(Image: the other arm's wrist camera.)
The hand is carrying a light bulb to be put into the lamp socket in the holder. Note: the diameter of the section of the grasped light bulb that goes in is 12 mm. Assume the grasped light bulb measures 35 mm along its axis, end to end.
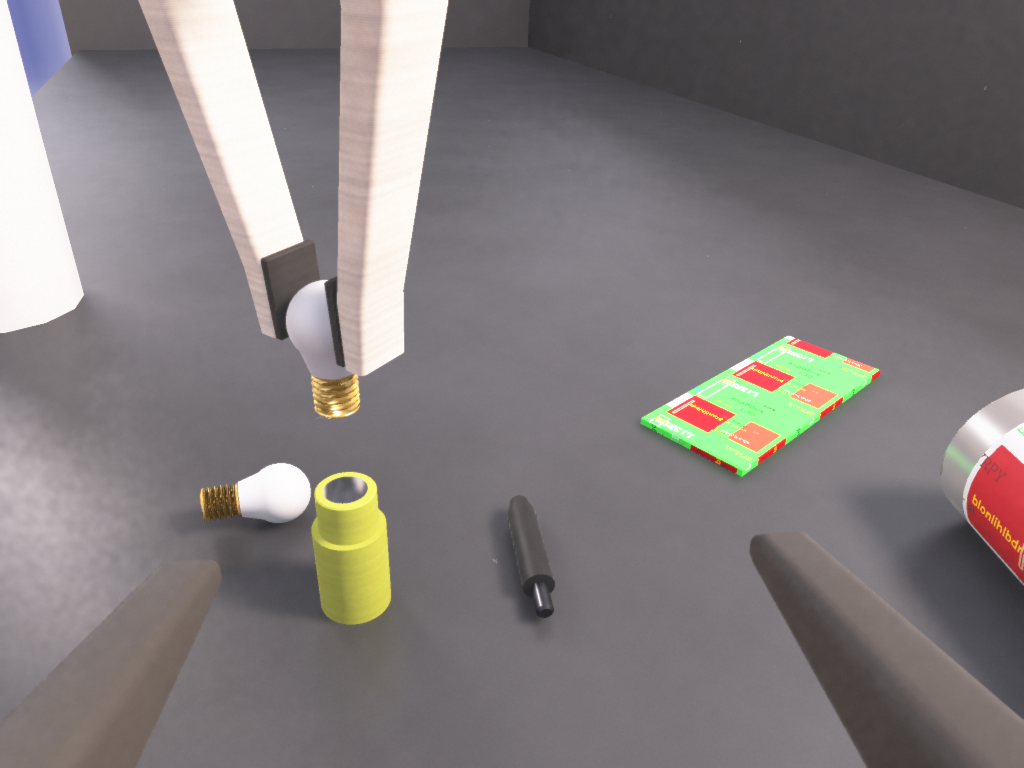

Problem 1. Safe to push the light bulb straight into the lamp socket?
Yes. It's lined up and straight, so guide it straight in.
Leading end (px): [337, 407]
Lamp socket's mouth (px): [345, 489]
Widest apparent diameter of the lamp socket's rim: 45 px
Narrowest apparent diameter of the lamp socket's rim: 27 px
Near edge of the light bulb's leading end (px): [338, 419]
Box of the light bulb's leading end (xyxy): [315, 396, 359, 419]
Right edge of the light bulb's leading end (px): [359, 405]
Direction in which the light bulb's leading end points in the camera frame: [-0.03, 0.87, 0.50]
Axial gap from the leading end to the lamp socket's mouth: 27.3 mm
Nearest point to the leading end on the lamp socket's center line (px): [337, 407]
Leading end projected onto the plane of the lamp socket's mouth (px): [345, 489]
